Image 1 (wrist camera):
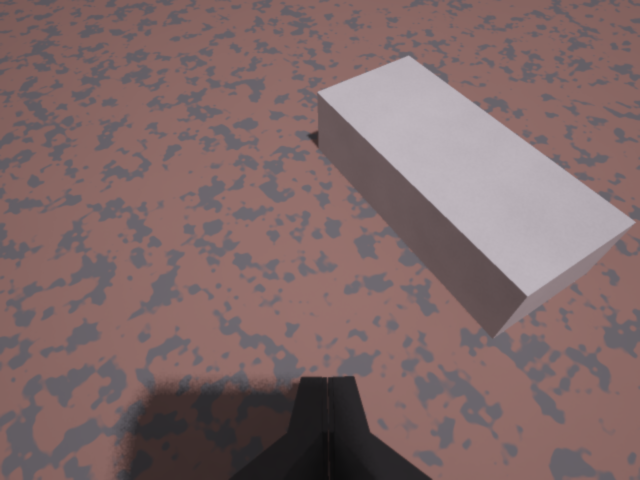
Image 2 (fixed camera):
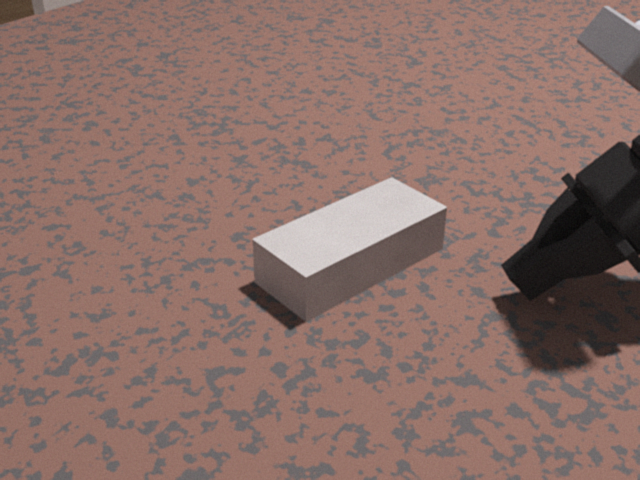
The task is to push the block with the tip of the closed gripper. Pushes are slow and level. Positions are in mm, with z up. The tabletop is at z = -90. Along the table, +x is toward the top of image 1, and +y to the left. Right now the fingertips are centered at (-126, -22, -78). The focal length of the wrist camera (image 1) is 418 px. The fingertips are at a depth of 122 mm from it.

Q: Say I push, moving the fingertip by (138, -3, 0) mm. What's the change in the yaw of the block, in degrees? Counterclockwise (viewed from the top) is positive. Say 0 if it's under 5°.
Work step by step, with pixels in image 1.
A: The push goes from (328, 411) to (330, 110).
In image 1, it goes mostly up.
The center of mass is at (445, 178). Projected to the push's height, it's at (443, 184).
The push's line passes left of the center of mass.
Pushing up, left of the center of mass, turns it clockwise.
Answer: -14

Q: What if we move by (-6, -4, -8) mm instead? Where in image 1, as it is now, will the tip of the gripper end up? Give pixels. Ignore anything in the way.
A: (341, 438)

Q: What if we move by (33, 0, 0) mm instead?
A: (327, 308)

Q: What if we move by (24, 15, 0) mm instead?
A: (281, 333)
